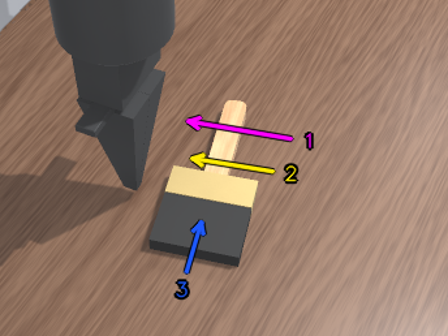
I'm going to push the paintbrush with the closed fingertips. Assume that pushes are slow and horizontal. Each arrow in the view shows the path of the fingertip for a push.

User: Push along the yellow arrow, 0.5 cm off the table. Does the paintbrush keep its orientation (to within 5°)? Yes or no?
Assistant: No
